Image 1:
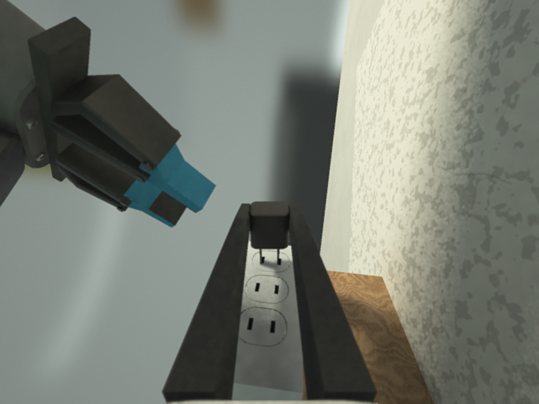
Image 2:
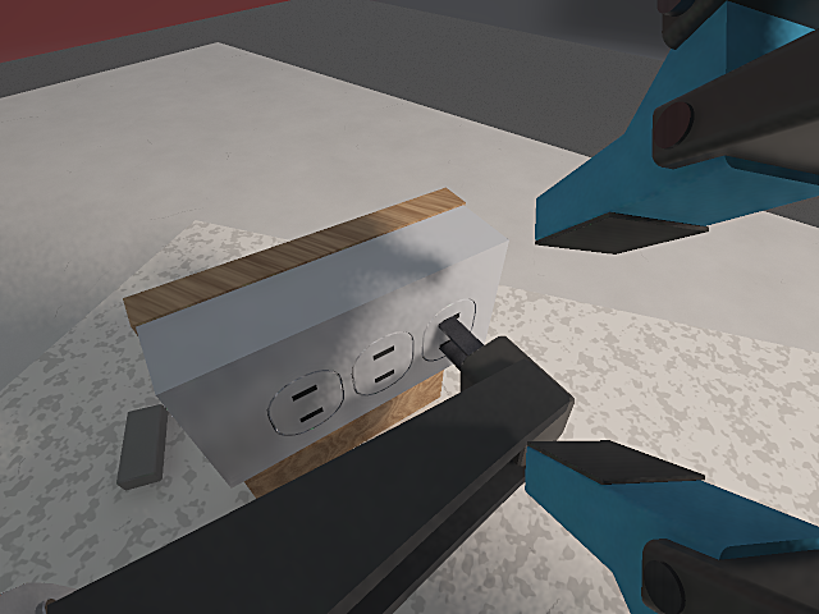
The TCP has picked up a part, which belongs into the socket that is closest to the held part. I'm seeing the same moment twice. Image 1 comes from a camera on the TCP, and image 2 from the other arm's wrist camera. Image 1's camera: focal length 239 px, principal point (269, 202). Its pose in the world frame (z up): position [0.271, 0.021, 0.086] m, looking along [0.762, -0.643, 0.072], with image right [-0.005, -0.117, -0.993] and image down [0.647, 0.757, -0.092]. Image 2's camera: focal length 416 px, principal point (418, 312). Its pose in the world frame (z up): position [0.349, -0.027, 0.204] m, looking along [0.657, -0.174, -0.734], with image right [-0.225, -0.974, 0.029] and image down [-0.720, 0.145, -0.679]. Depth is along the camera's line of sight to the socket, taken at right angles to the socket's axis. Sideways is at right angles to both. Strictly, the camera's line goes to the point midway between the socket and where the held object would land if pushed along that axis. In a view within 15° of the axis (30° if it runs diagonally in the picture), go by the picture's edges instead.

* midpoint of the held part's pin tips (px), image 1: (269, 261)
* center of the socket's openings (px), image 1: (271, 260)
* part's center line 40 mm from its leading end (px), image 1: (269, 216)
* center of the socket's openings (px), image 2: (449, 331)
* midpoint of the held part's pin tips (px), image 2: (446, 332)
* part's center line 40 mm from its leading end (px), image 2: (529, 417)
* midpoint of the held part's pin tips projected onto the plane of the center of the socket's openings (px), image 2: (445, 331)
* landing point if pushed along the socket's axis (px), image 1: (269, 262)
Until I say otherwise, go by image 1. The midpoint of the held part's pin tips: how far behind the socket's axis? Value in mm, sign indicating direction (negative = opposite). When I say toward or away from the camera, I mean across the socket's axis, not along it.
-1.8
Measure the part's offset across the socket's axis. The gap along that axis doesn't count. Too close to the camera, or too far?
Too close.
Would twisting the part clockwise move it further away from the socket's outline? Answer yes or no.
No
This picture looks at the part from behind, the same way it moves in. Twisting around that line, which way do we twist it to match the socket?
Clockwise.
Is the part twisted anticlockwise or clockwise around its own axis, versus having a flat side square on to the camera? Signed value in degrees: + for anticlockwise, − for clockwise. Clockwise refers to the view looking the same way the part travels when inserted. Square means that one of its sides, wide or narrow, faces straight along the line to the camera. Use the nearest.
0
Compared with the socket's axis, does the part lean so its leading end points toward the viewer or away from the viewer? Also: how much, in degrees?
0°
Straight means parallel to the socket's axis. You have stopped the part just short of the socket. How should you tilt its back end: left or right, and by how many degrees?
Right, 3°
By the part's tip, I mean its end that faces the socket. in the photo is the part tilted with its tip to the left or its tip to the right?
right
